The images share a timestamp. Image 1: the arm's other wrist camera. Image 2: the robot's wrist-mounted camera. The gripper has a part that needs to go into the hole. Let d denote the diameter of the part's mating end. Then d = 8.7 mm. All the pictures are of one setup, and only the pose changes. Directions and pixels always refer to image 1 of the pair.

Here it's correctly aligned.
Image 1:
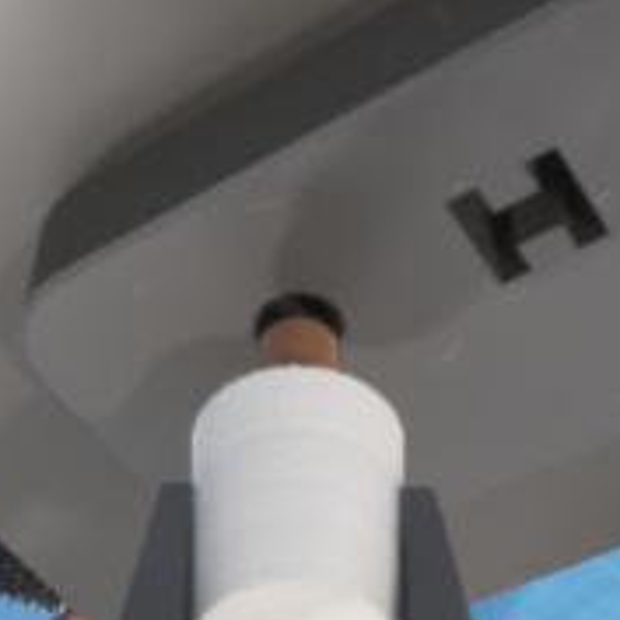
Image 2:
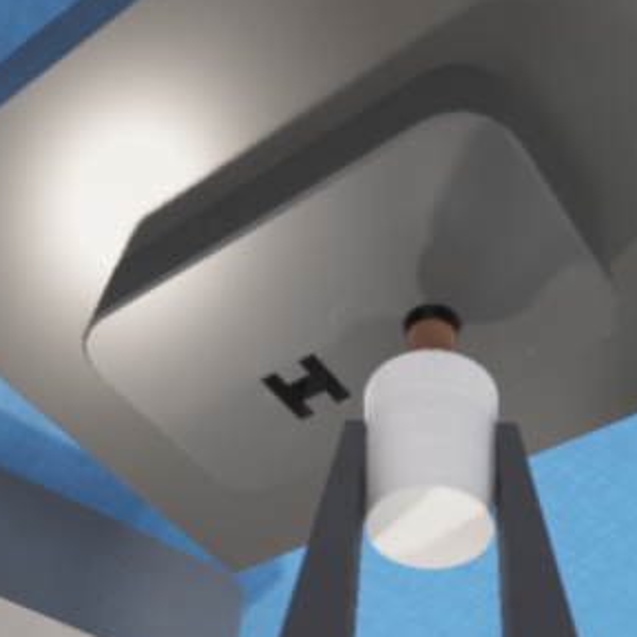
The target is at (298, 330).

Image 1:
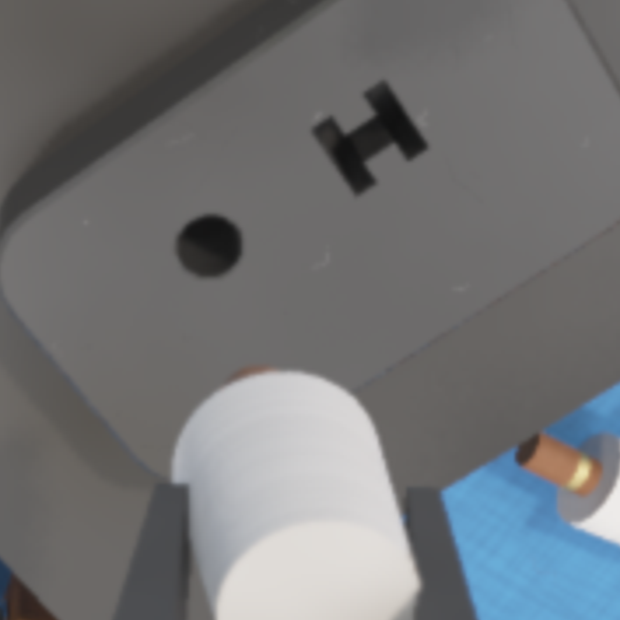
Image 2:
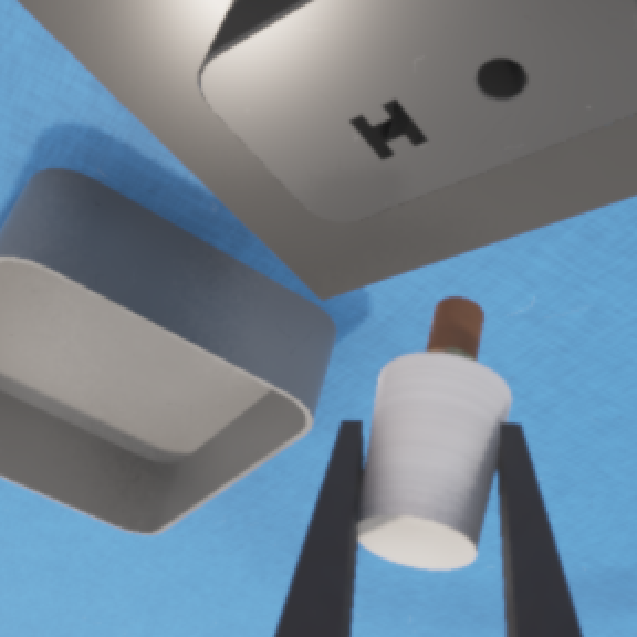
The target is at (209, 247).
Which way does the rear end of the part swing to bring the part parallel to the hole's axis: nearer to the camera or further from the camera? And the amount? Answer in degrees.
Further, 1.6 degrees
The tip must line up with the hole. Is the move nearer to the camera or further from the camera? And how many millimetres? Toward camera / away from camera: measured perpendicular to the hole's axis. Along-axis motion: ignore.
Further, 4.1 mm
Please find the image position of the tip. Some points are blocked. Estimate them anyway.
(256, 398)
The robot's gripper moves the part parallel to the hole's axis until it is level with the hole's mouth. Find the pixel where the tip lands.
(211, 220)
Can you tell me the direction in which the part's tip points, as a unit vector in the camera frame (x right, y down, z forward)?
[-0.07, -0.43, 0.90]

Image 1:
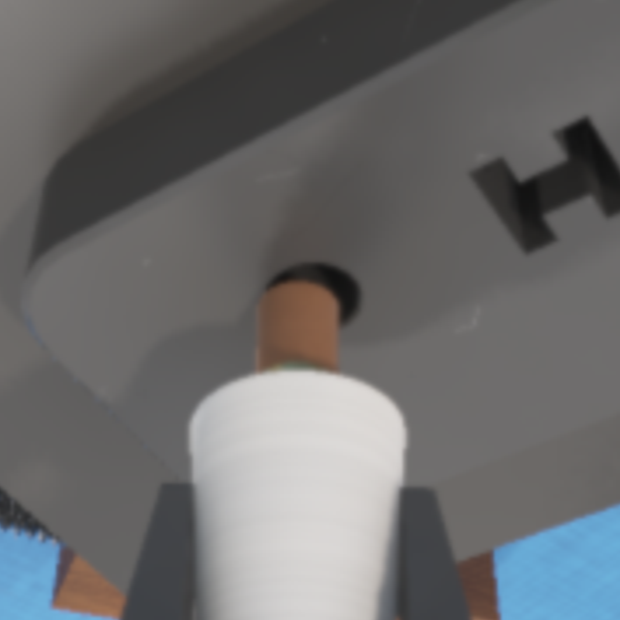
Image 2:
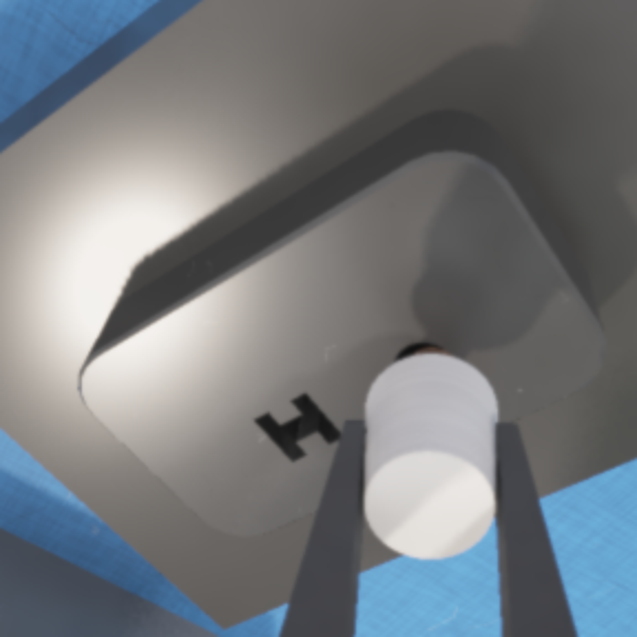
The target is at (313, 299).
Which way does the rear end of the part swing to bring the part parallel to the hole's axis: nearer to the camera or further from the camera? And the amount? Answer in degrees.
Nearer, 9.4 degrees
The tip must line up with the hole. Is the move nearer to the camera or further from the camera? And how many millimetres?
Nearer, 0.2 mm
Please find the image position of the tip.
(297, 306)
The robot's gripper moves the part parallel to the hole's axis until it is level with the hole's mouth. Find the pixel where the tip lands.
(297, 300)
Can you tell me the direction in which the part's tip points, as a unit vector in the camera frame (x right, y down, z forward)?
[0.06, -0.82, 0.57]

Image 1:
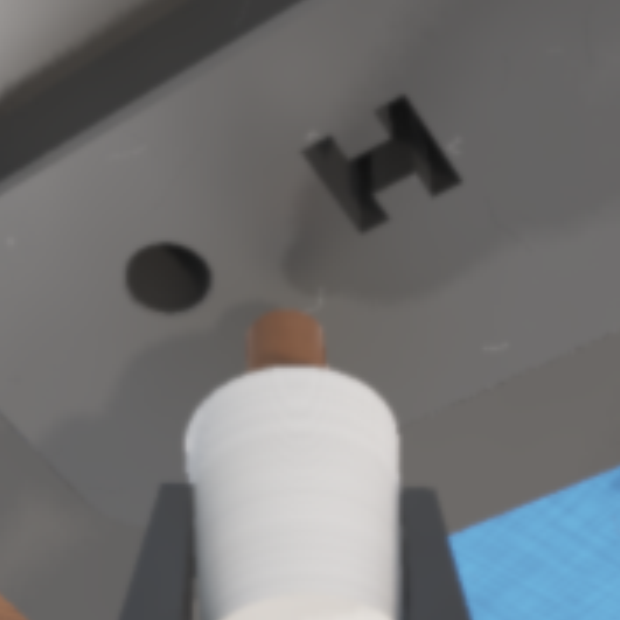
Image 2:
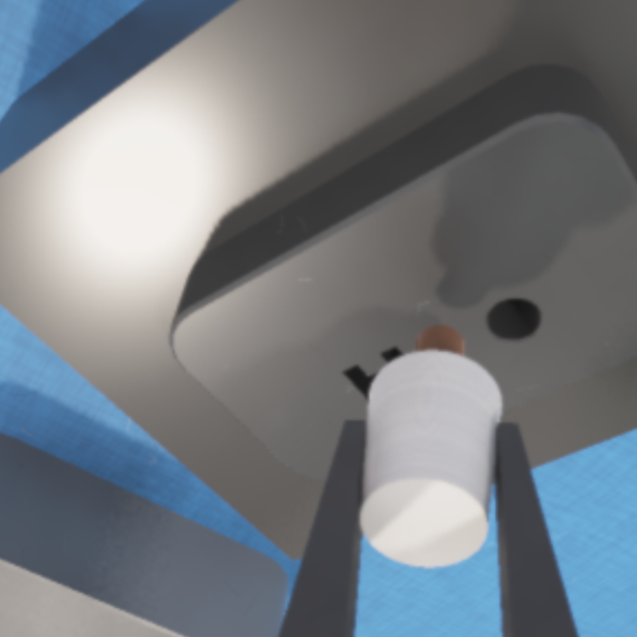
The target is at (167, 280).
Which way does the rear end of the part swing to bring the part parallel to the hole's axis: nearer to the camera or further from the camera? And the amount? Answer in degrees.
Nearer, 3.8 degrees
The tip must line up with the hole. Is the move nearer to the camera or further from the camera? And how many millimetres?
Nearer, 0.4 mm
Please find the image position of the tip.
(284, 337)
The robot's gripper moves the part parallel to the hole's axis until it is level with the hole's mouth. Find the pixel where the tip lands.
(285, 292)
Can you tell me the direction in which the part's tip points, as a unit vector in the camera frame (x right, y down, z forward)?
[0.02, -0.69, 0.72]

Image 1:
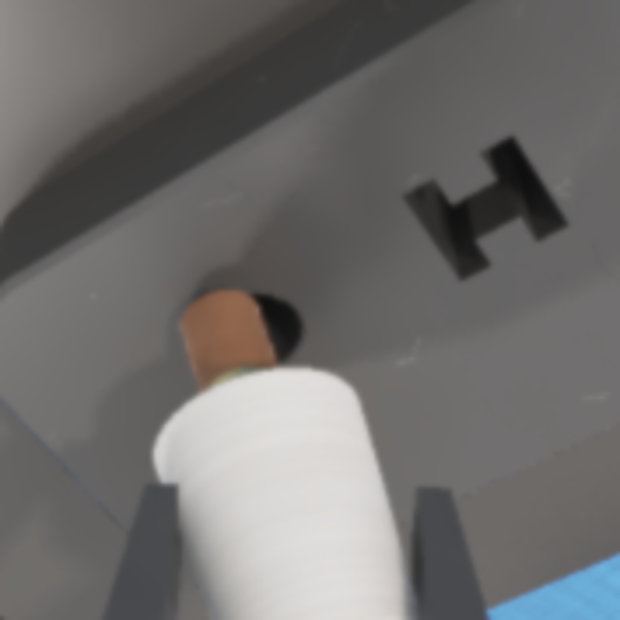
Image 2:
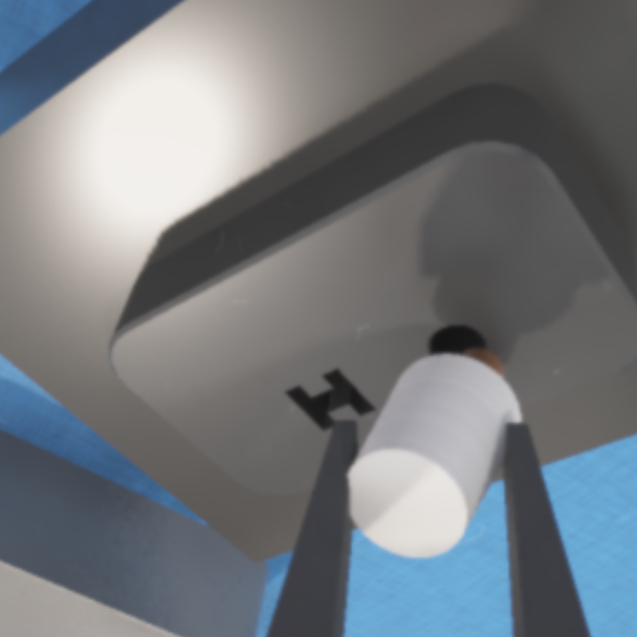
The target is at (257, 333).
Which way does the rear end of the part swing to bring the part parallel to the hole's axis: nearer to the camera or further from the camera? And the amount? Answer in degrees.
Nearer, 16.2 degrees
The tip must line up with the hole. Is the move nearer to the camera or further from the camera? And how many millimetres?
Further, 3.5 mm
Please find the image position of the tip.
(218, 315)
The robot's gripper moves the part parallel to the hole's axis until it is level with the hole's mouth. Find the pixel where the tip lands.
(218, 307)
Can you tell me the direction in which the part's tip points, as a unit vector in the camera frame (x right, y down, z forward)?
[-0.22, -0.78, 0.59]

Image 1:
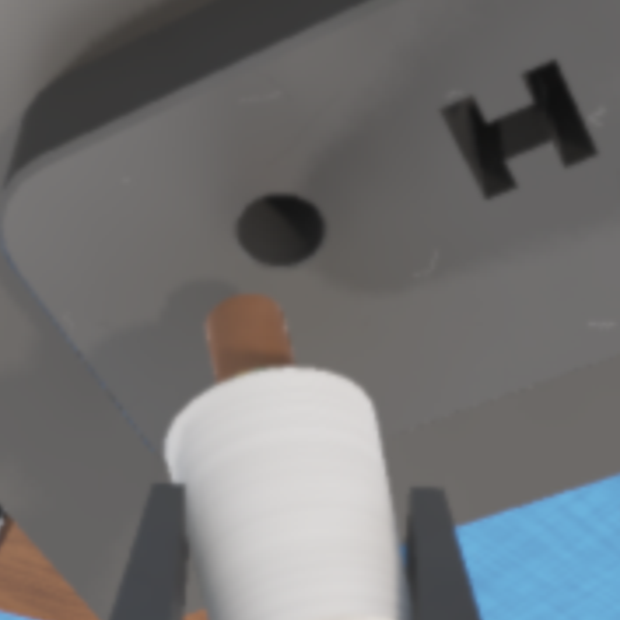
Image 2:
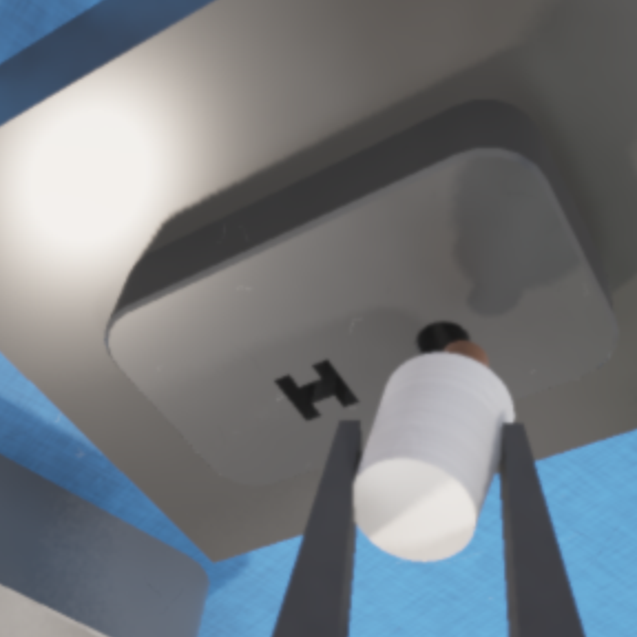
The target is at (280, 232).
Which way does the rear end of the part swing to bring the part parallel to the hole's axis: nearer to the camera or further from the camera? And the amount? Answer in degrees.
Nearer, 9.9 degrees
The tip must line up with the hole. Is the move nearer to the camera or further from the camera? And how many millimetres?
Nearer, 4.5 mm
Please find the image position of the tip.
(243, 319)
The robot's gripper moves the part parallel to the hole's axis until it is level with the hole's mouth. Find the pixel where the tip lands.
(246, 264)
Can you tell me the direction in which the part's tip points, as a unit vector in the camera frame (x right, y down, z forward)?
[-0.13, -0.76, 0.63]
